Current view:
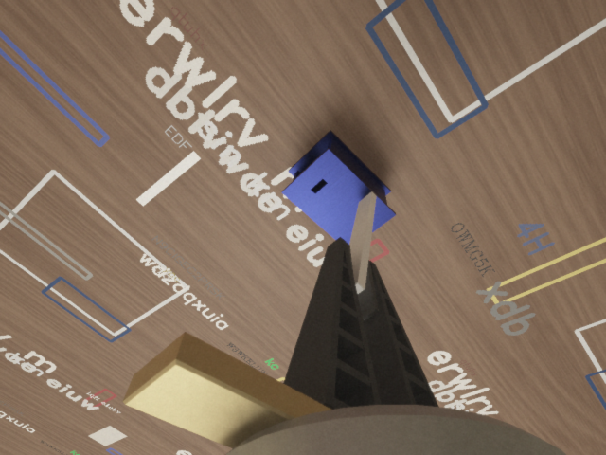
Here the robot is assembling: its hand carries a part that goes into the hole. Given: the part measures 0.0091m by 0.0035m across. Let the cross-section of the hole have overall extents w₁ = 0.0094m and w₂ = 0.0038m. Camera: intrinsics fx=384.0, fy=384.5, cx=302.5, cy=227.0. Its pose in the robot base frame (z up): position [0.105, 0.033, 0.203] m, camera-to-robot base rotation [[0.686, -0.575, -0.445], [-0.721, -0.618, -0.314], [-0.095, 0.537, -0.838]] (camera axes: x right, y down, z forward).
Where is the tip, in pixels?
(367, 199)

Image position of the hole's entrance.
(319, 186)

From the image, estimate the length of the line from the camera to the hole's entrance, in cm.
20.5 cm

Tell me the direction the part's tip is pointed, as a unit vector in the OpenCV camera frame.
[0.21, -0.43, 0.88]

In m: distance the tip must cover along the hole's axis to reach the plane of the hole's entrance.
0.0022 m

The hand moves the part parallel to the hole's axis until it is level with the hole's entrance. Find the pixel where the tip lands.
(367, 197)

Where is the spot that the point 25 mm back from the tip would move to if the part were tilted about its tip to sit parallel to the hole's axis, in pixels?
(370, 224)

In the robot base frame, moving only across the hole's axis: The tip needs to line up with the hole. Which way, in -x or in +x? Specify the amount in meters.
0.0142 m -x

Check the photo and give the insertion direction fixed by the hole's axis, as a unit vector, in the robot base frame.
[0.00, 0.00, -1.00]

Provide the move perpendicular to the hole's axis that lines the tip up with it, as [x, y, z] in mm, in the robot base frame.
[-14.2, 22.2, 0.0]

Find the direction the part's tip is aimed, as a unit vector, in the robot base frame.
[0.00, -0.17, -0.99]

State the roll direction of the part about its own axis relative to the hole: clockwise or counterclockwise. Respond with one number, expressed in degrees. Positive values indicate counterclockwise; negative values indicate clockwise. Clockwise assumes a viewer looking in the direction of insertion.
0.4

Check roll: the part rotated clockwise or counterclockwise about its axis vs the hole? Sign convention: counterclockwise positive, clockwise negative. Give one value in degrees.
0.4

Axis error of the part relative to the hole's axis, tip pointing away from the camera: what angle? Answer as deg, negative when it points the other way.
7.0

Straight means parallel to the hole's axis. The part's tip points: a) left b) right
b

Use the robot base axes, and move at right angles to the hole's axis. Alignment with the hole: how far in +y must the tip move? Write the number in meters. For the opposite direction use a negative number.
0.0222

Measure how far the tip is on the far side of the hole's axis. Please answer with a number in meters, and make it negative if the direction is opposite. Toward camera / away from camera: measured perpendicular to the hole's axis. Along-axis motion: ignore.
0.0061

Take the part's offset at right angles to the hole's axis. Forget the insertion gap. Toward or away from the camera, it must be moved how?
Toward the camera
